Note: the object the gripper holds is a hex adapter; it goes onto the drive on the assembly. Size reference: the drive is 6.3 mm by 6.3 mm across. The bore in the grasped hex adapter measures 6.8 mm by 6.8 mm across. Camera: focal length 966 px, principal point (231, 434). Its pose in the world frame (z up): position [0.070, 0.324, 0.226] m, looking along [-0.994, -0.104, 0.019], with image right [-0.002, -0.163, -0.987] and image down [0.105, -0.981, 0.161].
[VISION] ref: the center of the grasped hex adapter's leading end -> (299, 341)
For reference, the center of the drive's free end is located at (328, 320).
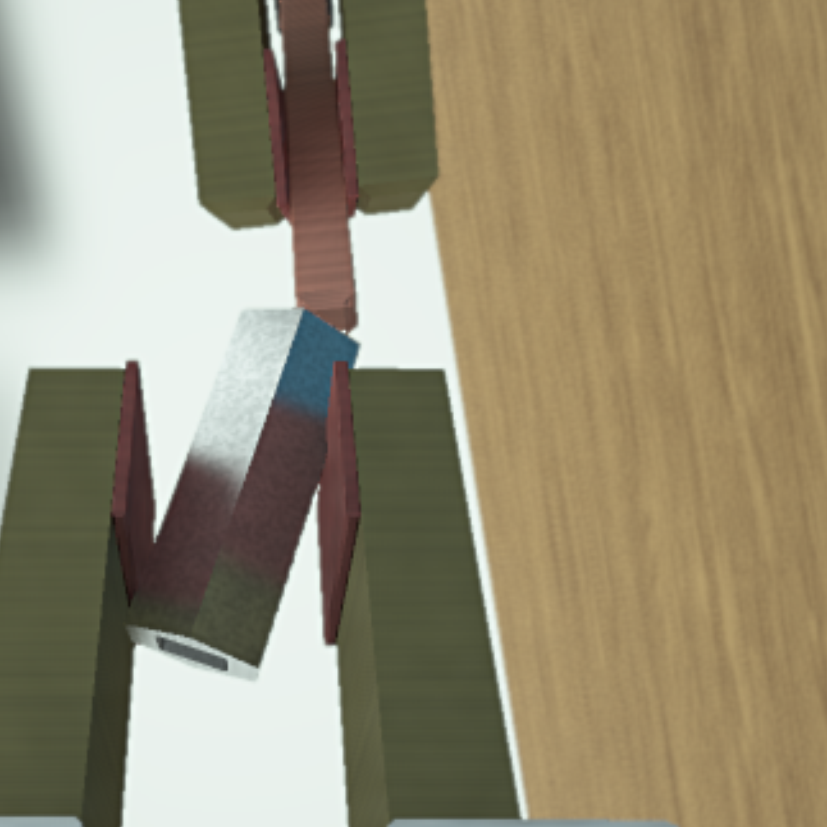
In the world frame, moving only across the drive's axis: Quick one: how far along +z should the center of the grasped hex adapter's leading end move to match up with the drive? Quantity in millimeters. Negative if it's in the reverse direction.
-3.1
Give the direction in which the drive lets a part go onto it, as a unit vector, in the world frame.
[-0.66, 0.74, -0.12]
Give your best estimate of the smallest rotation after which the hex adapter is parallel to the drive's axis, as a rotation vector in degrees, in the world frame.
[14, 14, 9]
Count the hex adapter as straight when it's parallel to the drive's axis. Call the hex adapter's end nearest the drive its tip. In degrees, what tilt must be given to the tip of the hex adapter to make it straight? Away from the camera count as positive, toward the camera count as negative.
+10°
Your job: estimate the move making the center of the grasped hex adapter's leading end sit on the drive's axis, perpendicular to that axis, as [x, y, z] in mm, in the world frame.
[0.2, -0.3, -3.1]
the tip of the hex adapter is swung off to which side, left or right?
right
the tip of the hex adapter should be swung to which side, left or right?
left
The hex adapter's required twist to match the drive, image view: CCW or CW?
CCW
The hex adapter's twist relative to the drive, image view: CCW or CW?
CW
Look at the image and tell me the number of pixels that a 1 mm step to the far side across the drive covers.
6.4
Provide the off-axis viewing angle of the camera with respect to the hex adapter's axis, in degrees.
61
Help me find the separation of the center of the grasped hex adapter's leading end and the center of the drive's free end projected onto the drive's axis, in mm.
2.7
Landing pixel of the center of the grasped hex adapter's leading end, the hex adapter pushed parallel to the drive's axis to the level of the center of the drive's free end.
(298, 322)
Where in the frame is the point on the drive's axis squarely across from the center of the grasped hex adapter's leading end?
(329, 340)
